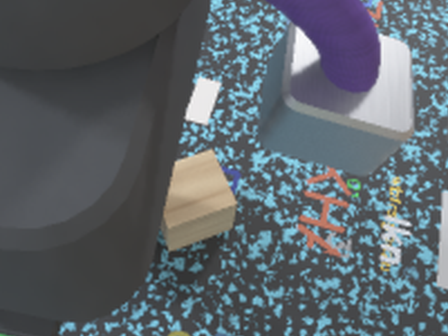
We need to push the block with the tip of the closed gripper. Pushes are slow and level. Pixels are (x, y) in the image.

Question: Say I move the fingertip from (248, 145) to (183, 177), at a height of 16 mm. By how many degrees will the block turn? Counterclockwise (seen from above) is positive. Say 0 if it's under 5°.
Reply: 52
